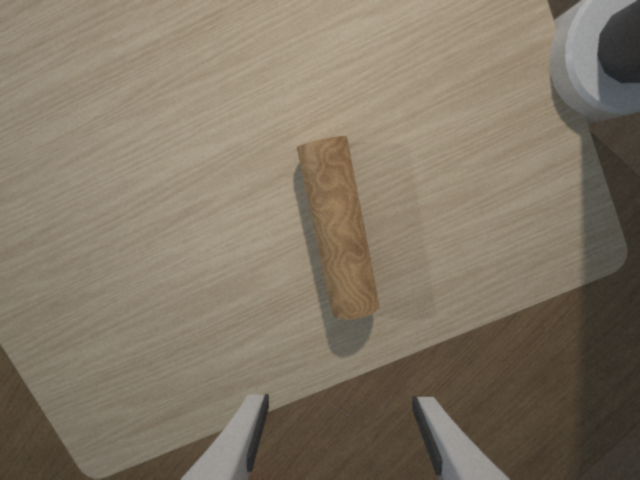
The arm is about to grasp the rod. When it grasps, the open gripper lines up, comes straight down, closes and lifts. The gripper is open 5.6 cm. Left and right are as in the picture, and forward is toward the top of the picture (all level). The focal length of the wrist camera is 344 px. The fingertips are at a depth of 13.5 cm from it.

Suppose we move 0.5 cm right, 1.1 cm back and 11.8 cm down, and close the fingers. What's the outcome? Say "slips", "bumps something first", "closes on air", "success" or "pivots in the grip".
slips
